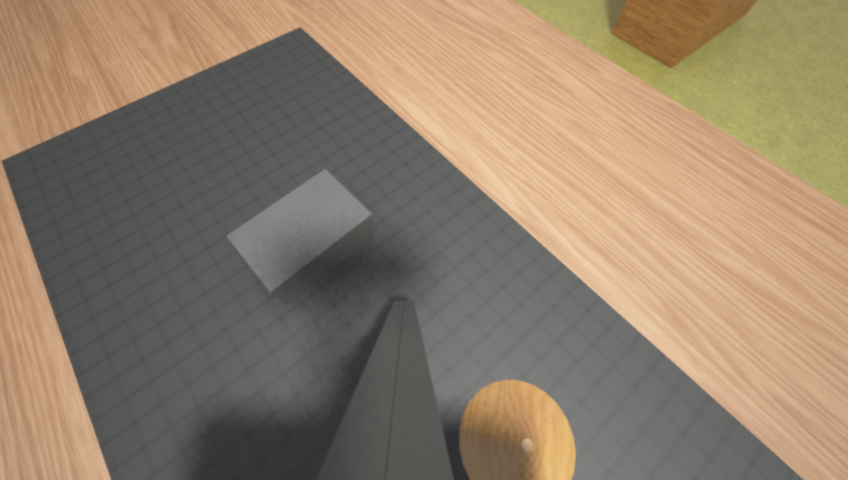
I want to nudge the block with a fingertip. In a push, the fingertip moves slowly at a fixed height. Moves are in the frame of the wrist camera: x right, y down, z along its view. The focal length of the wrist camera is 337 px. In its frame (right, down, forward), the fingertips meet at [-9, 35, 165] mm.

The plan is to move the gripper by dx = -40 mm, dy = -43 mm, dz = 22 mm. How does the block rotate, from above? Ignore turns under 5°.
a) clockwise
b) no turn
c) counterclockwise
c

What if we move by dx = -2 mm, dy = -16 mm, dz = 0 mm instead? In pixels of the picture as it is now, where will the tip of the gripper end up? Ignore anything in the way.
[400, 278]

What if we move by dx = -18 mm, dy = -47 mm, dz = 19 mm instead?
[373, 217]

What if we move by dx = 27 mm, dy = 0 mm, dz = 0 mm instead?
[460, 312]
